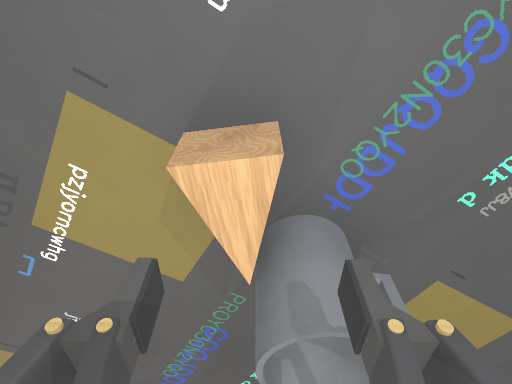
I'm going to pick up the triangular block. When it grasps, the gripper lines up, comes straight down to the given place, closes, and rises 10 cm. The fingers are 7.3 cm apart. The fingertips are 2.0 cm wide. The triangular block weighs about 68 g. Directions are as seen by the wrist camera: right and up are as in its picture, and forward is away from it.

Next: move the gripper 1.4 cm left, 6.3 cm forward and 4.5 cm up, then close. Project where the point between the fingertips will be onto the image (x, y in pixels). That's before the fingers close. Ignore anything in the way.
(230, 174)

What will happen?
It's held firmly, and lifts cleanly.

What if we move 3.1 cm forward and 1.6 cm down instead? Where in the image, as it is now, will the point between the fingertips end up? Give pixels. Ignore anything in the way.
(252, 291)

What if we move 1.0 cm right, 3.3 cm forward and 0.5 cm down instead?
(271, 268)

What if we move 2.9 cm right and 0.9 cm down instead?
(323, 297)

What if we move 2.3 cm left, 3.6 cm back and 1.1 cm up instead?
(168, 272)

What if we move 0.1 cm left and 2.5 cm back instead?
(247, 296)

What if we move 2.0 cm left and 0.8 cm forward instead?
(206, 270)

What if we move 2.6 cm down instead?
(251, 340)

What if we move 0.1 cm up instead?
(251, 273)
